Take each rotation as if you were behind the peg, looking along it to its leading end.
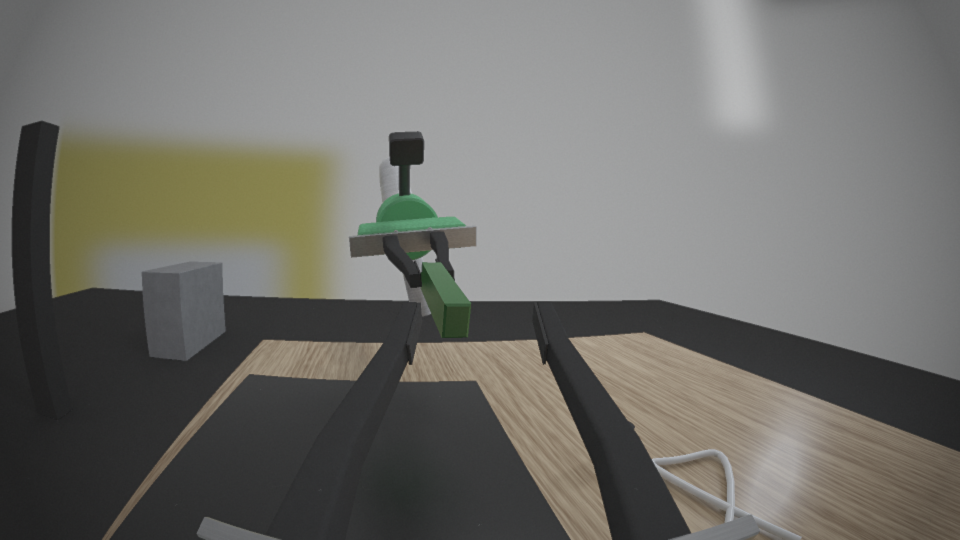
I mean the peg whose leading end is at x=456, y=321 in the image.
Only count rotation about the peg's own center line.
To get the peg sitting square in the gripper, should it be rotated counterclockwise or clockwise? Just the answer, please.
clockwise
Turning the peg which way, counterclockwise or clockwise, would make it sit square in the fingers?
clockwise
